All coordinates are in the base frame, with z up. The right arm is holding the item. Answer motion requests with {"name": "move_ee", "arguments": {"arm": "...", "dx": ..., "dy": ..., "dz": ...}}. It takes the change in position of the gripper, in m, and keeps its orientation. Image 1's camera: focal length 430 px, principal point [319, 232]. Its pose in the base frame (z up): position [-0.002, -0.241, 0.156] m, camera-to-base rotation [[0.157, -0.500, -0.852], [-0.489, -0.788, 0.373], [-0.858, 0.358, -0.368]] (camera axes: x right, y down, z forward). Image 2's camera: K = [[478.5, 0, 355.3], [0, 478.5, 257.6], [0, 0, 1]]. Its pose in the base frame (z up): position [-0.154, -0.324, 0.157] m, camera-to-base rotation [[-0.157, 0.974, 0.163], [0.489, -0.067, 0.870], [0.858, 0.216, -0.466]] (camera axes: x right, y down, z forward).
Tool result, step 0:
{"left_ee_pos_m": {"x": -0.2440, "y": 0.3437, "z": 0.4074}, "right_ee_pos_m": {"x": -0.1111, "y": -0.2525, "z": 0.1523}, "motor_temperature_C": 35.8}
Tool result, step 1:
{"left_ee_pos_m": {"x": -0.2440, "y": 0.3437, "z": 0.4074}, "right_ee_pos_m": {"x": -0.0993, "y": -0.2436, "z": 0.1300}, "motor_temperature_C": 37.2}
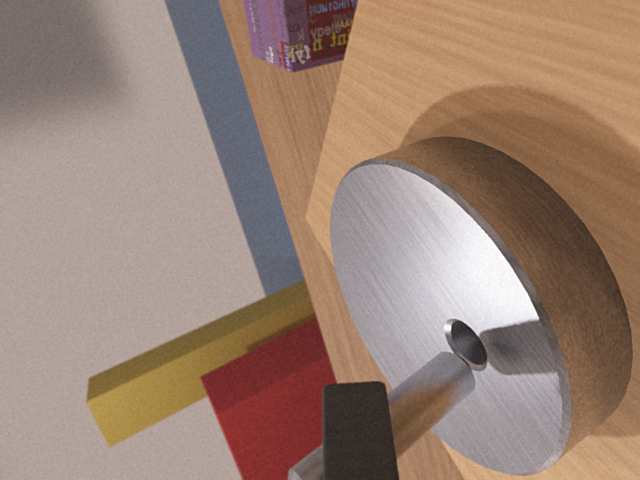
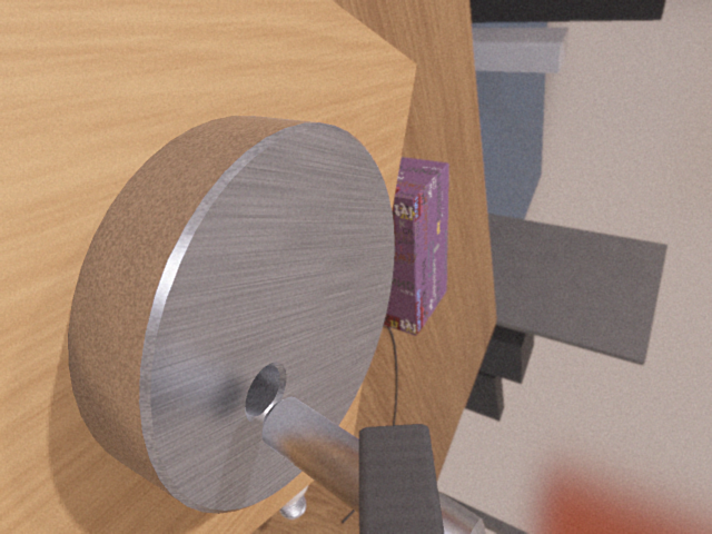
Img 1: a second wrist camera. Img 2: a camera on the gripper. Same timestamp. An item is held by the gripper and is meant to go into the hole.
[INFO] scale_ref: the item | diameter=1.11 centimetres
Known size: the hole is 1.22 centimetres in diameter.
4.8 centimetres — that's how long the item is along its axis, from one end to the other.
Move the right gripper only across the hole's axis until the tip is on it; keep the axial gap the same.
{"name": "move_ee", "arguments": {"arm": "right", "dx": -0.0021, "dy": 0.0039, "dz": 0.0000}}

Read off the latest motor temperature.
37.2 C

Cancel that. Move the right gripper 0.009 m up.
{"name": "move_ee", "arguments": {"arm": "right", "dx": 0.0000, "dy": 0.0000, "dz": 0.0090}}

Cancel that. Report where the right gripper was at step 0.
{"x": -0.1111, "y": -0.2525, "z": 0.1523}
